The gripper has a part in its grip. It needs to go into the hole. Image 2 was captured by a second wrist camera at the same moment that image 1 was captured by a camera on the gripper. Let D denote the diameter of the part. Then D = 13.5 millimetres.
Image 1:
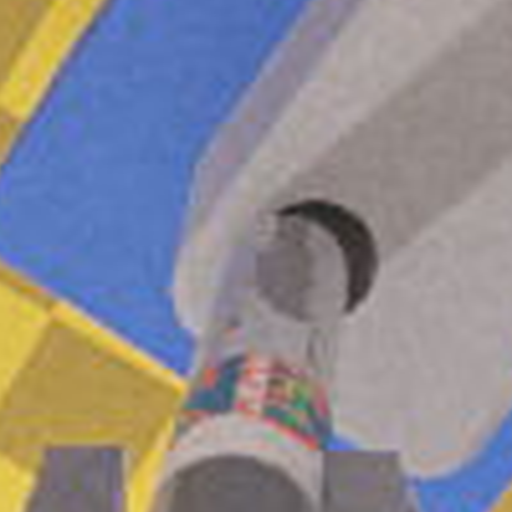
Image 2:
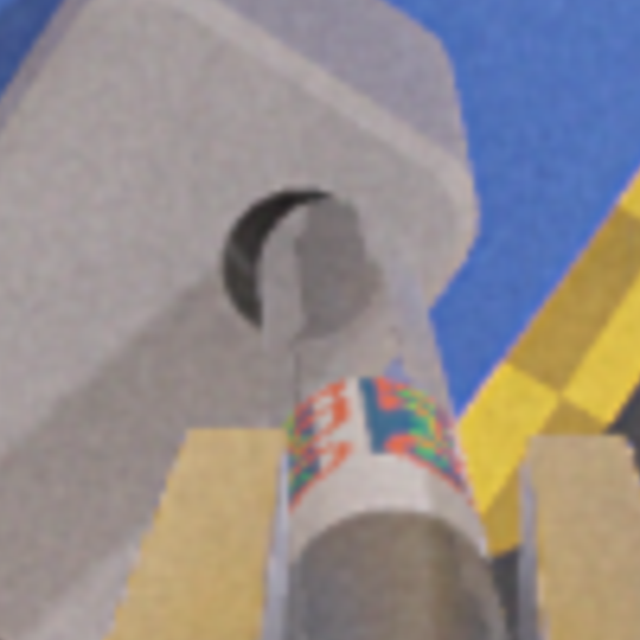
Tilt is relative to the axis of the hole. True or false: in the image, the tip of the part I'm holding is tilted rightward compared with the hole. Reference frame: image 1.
True

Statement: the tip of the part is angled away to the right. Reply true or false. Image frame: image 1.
true

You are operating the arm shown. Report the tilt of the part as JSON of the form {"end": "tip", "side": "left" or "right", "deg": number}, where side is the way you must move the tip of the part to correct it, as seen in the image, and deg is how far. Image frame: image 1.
{"end": "tip", "side": "left", "deg": 2}

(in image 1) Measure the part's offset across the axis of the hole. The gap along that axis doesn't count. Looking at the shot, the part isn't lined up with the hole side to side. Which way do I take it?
Right
